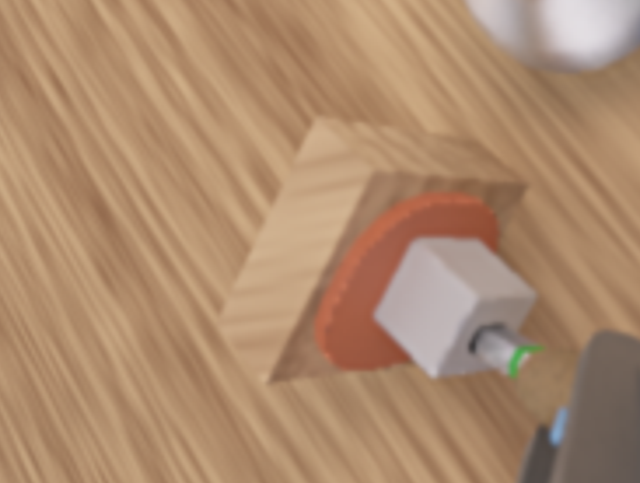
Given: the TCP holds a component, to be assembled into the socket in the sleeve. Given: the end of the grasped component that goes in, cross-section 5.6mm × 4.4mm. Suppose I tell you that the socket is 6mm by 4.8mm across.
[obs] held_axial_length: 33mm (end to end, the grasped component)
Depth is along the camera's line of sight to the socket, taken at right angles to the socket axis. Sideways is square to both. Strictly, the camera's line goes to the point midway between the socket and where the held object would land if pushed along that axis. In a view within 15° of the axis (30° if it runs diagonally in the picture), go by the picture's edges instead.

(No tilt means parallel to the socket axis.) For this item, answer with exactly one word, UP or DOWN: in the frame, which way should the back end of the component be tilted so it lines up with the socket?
DOWN
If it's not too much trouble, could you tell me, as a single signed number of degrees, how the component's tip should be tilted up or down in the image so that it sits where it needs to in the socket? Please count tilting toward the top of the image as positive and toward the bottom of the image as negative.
+10.6°
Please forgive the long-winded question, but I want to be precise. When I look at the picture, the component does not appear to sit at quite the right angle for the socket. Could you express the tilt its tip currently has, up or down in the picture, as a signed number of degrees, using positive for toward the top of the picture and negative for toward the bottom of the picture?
-10.6°
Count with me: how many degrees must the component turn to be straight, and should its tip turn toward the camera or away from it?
7.2 degrees, toward the camera.
